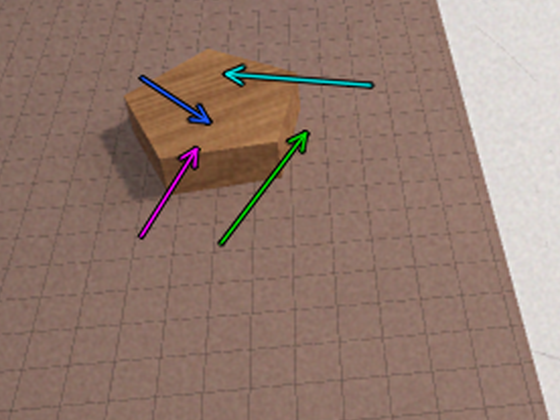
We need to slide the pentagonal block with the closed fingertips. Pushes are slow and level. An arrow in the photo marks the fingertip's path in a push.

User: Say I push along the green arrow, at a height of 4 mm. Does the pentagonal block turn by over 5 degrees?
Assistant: Yes
